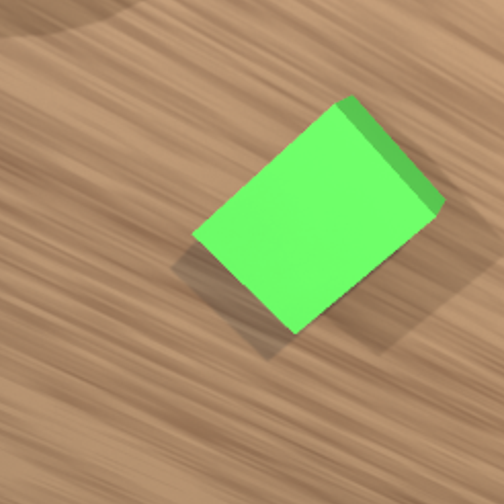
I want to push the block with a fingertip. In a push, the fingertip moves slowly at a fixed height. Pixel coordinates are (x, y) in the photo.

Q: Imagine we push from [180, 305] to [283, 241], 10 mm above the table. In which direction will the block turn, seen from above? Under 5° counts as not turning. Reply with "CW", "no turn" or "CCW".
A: no turn
